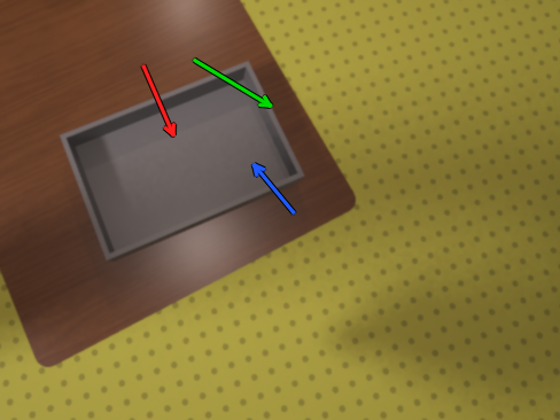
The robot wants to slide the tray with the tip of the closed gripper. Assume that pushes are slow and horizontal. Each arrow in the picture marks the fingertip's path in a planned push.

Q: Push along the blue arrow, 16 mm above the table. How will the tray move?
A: It slides, and turns counterclockwise by about 15° (seen from above).
